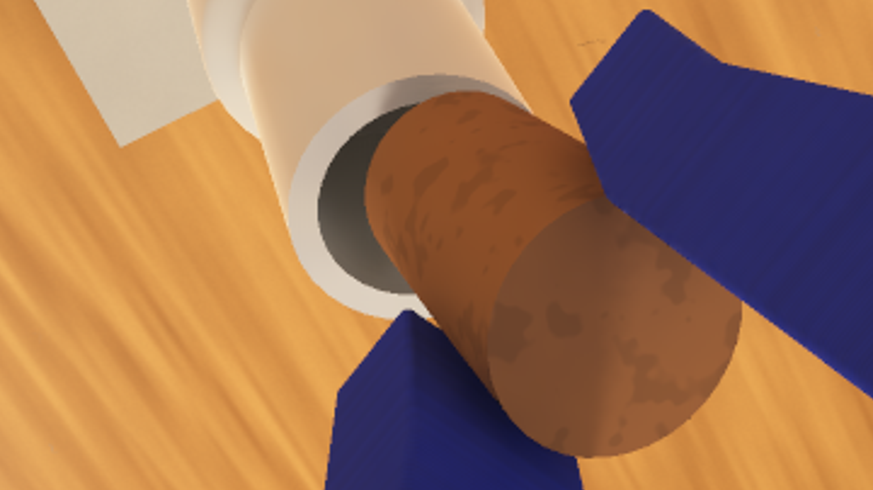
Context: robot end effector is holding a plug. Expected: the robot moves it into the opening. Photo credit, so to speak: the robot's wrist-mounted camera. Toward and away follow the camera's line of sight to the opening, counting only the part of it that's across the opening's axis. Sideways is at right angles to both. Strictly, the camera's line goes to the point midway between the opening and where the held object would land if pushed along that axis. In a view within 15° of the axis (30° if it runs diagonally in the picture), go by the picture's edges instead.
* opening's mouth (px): (424, 200)
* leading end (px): (458, 185)
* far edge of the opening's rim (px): (464, 281)
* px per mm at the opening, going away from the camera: 9.8
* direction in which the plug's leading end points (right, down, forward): [-0.32, -0.19, 0.93]
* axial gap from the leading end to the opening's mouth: 1.8 mm
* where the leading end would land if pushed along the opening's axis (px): (453, 175)
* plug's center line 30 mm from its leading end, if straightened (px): (560, 386)
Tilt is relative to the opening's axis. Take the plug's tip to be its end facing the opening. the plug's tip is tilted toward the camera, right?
no
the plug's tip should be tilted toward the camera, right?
yes
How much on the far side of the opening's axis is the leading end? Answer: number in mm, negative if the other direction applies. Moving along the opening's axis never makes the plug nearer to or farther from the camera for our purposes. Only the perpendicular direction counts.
-1.0
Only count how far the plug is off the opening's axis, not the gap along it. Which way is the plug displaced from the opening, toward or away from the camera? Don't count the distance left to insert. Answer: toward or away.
toward
